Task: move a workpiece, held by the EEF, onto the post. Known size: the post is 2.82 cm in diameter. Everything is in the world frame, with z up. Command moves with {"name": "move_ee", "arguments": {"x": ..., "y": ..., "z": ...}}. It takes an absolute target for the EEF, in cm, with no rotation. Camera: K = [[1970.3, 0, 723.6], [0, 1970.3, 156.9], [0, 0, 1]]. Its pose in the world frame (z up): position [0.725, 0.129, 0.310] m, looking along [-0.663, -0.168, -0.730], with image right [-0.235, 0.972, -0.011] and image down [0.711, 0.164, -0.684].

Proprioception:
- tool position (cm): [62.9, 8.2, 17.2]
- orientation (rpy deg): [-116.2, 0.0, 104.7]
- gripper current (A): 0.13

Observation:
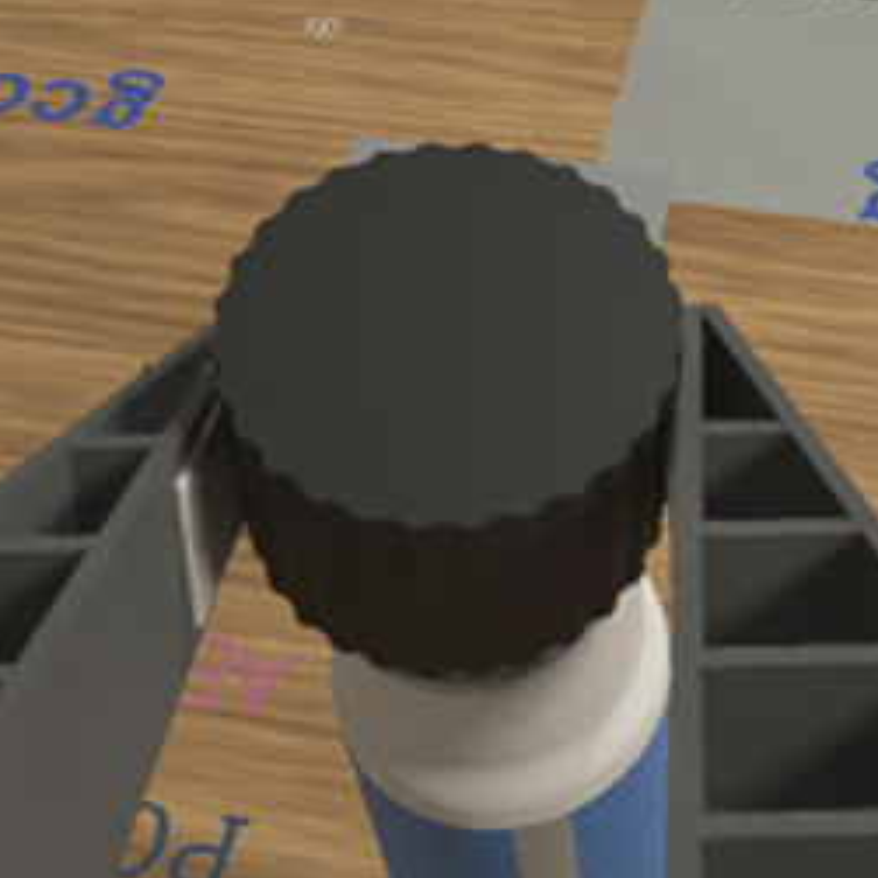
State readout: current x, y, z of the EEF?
[62.9, 8.2, 17.2]

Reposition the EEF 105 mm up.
{"name": "move_ee", "arguments": {"x": 62.9, "y": 8.2, "z": 27.7}}

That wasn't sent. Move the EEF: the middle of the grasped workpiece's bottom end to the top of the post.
{"name": "move_ee", "arguments": {"x": 62.8, "y": 8.2, "z": 16.0}}

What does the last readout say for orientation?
[-116.2, 0.0, 104.7]
